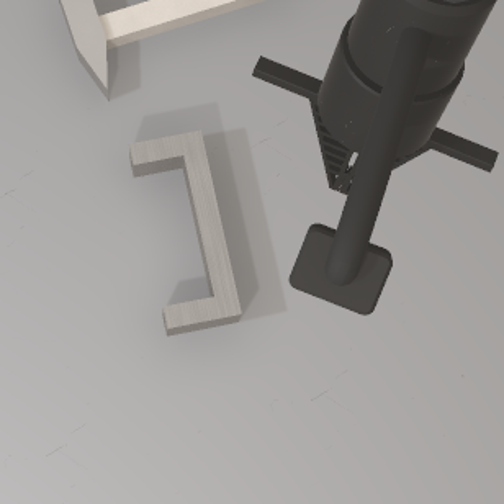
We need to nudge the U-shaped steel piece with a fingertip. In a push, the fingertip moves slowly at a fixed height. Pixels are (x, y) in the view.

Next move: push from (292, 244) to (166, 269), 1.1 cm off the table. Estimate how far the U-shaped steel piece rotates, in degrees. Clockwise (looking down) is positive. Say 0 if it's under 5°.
36
